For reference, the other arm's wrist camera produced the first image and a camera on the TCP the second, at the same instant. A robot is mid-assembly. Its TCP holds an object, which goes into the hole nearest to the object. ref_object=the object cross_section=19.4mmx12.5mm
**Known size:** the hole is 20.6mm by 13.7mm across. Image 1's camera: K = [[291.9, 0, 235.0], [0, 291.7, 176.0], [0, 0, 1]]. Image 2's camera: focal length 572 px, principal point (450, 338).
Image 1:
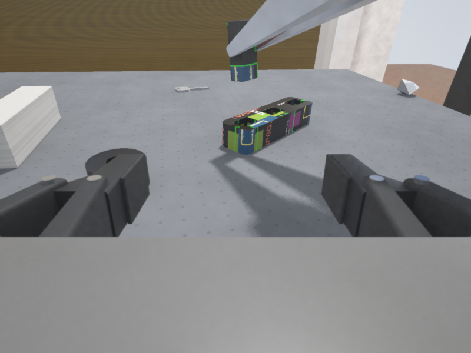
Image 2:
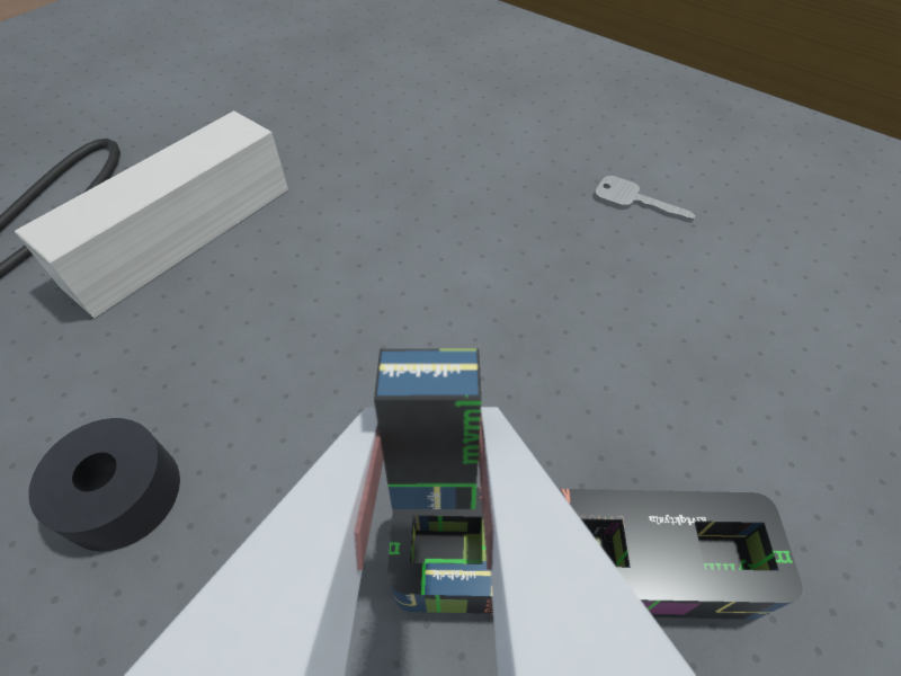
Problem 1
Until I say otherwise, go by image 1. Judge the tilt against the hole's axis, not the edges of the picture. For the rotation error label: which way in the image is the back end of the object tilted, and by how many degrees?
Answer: Left, 6°
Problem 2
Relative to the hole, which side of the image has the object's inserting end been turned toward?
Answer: Right
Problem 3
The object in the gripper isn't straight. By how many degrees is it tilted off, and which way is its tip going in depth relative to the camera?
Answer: 4°, tip toward the camera
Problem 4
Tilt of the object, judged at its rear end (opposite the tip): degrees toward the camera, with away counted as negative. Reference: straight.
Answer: -4°
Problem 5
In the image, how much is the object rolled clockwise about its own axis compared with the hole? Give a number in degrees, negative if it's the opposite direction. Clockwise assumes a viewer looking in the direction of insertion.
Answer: -1
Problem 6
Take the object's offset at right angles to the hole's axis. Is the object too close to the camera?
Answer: Yes.
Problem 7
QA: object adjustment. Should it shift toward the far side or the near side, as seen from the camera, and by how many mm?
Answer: Far side, 1 mm
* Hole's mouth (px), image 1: (245, 121)
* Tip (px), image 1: (244, 79)
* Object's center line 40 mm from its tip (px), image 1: (241, 24)
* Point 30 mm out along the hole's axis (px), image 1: (247, 87)
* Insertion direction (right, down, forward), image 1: [-0.03, 0.86, 0.51]
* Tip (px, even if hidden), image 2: (434, 486)
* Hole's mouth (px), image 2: (447, 539)
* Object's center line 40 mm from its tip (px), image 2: (428, 380)
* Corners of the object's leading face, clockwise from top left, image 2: (397, 465), (471, 465), (472, 508), (394, 508)
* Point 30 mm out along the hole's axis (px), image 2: (446, 501)
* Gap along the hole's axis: 36 mm
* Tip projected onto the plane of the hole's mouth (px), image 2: (437, 534)
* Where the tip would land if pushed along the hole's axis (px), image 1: (242, 122)
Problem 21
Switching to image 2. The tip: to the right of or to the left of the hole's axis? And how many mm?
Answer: Left, 3 mm
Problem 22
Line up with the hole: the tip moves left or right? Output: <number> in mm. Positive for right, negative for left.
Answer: 3
